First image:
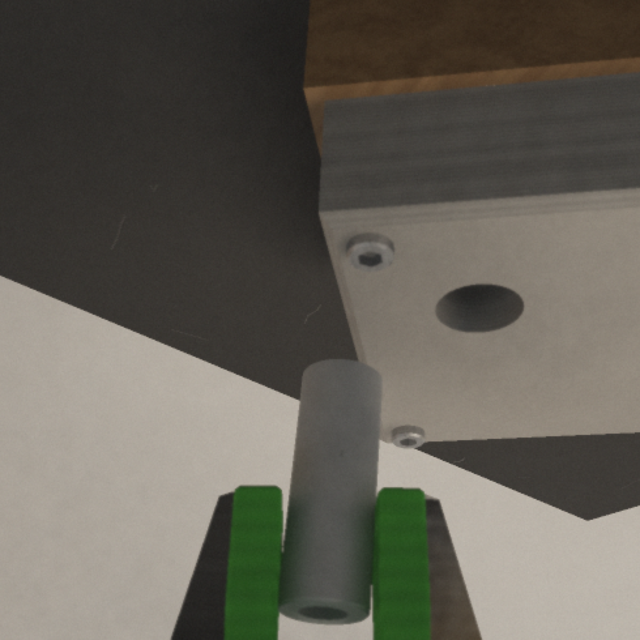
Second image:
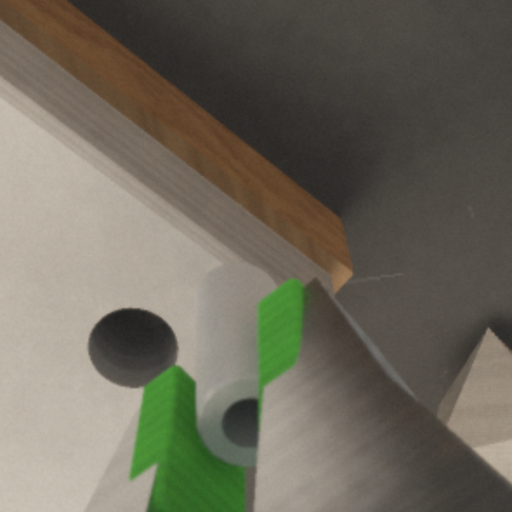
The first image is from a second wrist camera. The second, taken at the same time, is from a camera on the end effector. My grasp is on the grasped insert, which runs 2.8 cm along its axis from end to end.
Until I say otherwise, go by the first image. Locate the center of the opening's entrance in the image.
[479, 309]
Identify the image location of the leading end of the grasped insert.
[342, 379]
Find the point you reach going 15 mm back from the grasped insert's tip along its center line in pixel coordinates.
[333, 492]
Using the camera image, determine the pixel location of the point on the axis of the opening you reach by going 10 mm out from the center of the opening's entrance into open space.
[484, 374]
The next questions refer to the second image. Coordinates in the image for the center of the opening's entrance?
[133, 348]
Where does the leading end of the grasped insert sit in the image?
[237, 302]
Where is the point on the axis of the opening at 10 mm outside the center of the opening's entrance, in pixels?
[127, 386]
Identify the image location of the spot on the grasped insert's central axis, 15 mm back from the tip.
[243, 359]
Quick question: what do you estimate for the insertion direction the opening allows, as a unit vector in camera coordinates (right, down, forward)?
[-0.02, -0.48, 0.87]
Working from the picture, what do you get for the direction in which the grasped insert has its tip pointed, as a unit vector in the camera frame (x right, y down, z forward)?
[-0.05, -0.46, 0.89]
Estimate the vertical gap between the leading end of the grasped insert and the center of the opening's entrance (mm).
11.3
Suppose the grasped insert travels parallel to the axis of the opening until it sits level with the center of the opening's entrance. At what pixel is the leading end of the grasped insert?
[236, 264]
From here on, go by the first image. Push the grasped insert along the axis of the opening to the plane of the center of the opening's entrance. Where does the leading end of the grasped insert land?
[344, 305]
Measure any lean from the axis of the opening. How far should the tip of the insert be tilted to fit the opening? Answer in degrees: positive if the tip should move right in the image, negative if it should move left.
-2.7°
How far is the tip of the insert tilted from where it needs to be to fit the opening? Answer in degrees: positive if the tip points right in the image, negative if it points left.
+2.7°
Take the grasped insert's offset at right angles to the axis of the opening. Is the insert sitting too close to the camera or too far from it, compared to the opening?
Too close
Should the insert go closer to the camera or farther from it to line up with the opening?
Farther
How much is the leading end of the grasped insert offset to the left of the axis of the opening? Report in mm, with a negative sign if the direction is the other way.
+18.0
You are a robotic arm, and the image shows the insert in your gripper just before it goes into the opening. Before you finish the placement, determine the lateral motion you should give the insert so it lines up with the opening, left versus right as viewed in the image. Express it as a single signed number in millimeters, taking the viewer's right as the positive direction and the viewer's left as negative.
+18.0 mm
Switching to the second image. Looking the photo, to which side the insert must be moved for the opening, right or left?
Left
